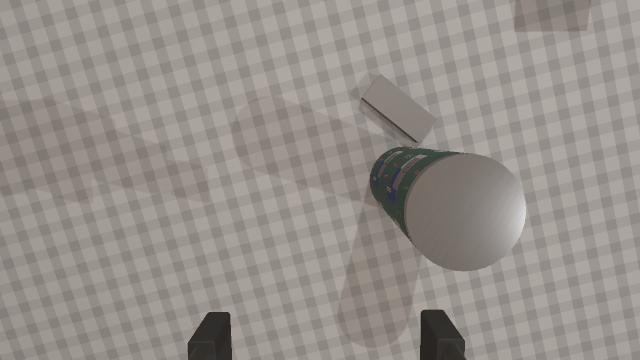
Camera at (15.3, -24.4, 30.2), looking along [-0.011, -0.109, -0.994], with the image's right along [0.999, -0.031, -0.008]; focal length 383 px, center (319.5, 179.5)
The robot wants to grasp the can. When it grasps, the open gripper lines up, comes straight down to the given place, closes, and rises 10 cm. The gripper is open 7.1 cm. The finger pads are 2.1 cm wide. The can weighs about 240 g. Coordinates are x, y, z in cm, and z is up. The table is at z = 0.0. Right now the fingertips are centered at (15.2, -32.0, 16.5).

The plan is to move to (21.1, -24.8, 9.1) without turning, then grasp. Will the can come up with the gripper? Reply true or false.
false

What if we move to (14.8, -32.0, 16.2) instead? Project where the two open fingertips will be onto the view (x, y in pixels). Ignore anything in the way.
(223, 337) and (408, 335)

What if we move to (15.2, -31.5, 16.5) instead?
(231, 328) and (419, 326)
